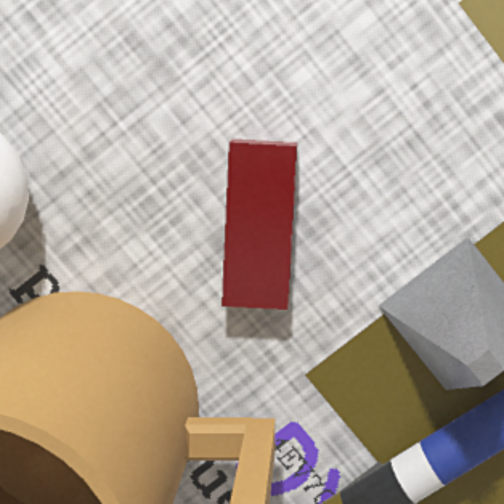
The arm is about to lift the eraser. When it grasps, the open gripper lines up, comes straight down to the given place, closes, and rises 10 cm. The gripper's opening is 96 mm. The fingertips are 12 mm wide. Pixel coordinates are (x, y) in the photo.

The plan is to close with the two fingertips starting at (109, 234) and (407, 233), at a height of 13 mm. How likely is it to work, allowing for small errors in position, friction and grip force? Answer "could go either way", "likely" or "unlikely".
could go either way
